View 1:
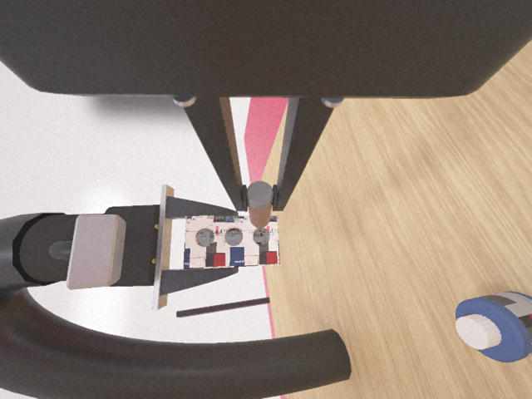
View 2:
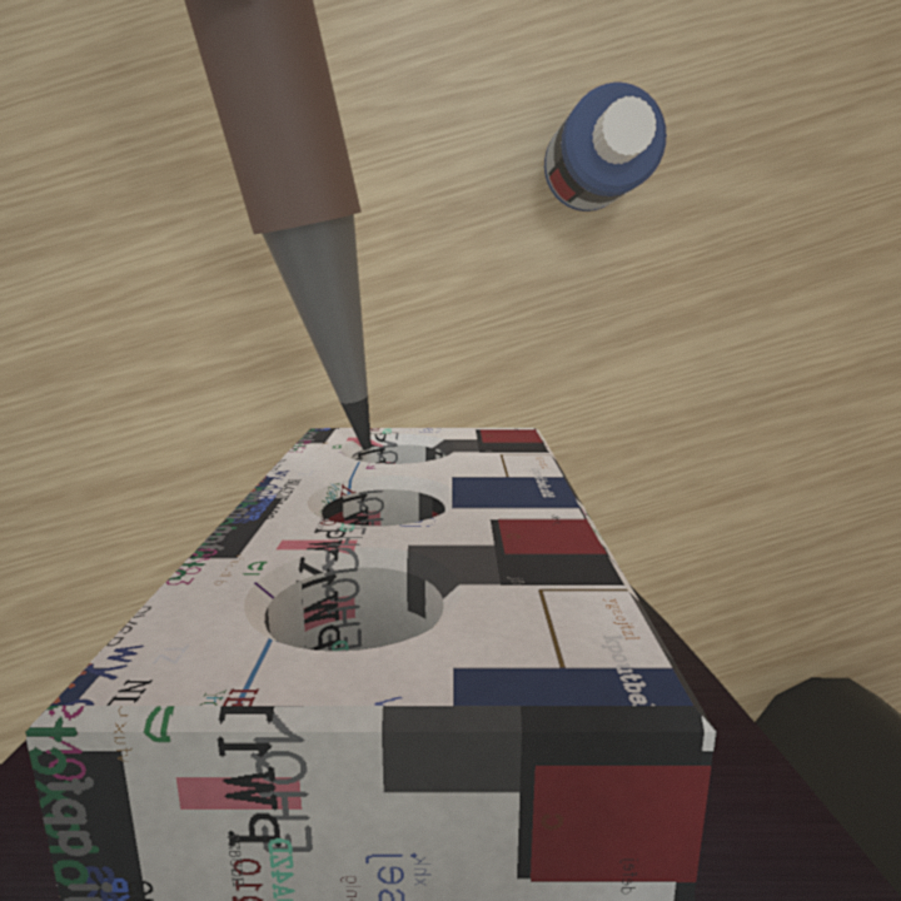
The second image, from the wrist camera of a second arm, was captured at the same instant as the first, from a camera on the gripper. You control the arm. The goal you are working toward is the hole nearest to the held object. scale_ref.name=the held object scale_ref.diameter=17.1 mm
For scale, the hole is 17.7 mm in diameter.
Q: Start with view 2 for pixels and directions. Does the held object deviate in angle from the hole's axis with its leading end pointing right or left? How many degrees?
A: Right, 11°
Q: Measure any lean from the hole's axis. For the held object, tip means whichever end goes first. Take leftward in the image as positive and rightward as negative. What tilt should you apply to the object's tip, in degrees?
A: 11°
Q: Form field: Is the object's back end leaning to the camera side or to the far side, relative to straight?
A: The back end leans 7° to the camera side.
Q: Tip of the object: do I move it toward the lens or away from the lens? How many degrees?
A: Toward the lens, 7°
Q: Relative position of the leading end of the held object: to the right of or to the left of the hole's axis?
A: Left
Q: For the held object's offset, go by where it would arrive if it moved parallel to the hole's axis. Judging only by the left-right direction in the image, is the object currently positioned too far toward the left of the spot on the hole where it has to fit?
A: Yes
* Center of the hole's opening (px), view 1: [261, 236]
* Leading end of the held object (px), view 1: [259, 230]
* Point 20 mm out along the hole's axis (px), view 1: [265, 234]
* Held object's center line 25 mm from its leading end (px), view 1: [259, 223]
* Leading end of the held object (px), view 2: [367, 448]
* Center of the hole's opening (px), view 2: [398, 447]
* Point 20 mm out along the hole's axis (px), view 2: [396, 337]
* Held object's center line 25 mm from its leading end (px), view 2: [331, 311]
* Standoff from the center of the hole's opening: 0 mm
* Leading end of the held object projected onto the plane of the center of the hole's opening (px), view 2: [367, 450]
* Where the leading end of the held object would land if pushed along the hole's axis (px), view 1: [259, 230]
